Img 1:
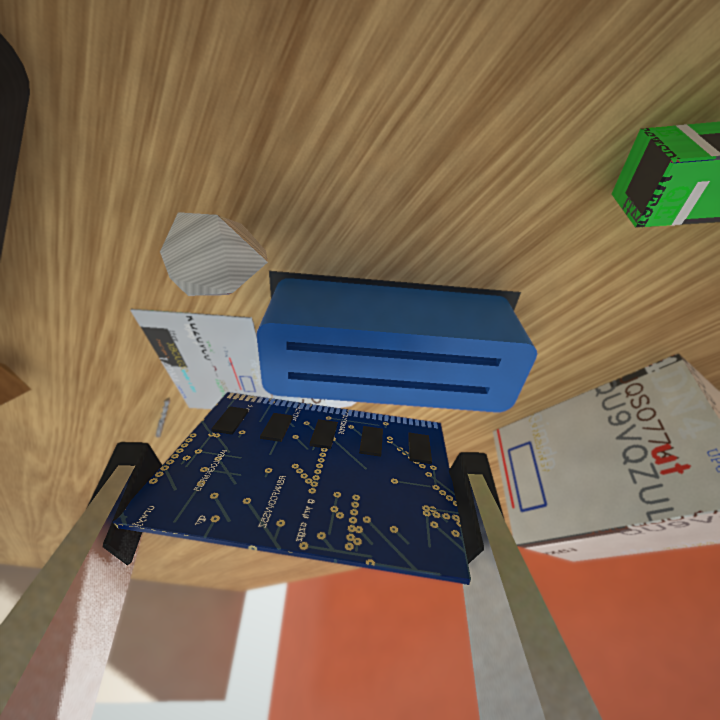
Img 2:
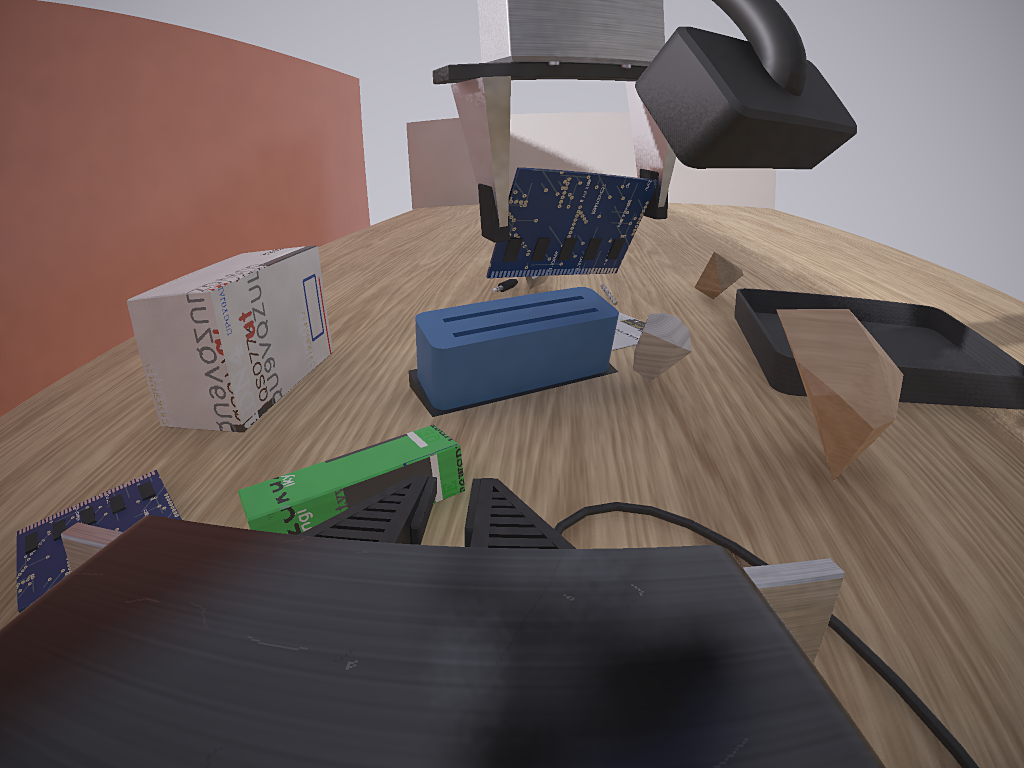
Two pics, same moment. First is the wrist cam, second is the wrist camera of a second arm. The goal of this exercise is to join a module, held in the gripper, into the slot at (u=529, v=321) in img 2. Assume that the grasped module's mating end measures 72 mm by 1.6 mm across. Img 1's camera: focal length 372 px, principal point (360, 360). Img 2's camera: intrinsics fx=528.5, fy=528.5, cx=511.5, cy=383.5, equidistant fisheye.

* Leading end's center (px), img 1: (332, 408)
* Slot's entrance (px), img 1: (394, 354)
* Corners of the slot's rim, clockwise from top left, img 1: (286, 341), (501, 358), (498, 366), (286, 349)
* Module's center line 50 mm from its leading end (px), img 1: (294, 531)
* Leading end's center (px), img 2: (555, 274)
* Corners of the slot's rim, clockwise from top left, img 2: (452, 333), (595, 307), (599, 311), (454, 337)
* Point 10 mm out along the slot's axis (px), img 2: (531, 301)
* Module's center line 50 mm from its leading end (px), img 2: (590, 184)
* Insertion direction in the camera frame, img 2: [-0.07, 0.80, 0.60]
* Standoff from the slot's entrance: 14.8 mm
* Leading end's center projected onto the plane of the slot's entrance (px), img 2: (552, 301)
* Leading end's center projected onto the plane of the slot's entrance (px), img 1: (336, 379)
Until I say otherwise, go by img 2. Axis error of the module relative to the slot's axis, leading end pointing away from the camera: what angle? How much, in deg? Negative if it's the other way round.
9.6
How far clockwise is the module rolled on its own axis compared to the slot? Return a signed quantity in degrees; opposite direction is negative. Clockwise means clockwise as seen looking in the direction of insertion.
0.8
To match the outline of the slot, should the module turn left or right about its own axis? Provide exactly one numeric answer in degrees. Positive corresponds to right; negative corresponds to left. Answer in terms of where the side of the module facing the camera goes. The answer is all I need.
0.8
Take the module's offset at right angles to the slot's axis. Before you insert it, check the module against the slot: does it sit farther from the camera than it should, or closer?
Farther
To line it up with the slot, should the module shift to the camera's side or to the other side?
the camera's side
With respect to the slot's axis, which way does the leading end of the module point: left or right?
Left
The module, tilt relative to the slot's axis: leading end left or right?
Left
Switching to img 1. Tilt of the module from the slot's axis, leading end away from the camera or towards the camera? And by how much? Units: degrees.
Away, 14.5 degrees
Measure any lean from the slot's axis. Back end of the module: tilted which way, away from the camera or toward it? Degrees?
Toward the camera, 14.5°
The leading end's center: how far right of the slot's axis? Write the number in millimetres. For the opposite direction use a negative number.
-20.3
